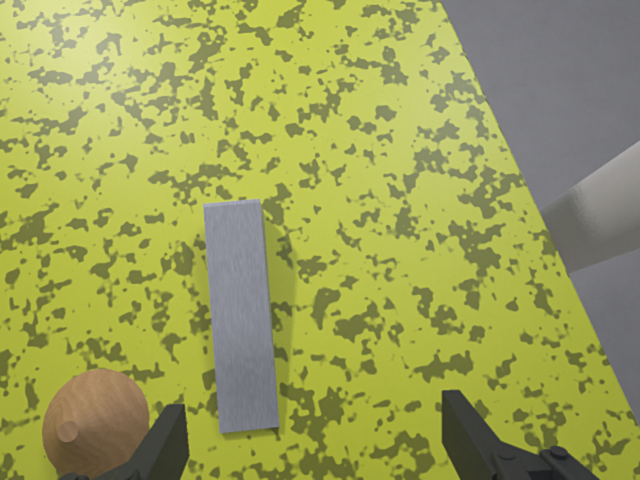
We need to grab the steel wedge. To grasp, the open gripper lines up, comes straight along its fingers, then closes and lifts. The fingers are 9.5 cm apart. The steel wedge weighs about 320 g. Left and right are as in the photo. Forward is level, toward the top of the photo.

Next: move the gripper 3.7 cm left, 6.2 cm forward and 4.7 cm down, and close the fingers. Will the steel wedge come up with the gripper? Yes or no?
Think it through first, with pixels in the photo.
Open fingertips: [148, 286] and [336, 278]
Their height above the table: 1.4 cm
Way in: clear.
The fingers overlap it by 0.4 cm from their tips.
Width at the pads: 2.9 cm
Once gripped, the pads press on it about 5° from head-on.
Weight: about 320 g
Center of mass: [240, 286]
The pads can hold that.
Answer: Yes

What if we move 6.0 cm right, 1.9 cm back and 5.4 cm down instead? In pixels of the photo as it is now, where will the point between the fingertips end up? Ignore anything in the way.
[439, 451]

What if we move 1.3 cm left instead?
[280, 423]
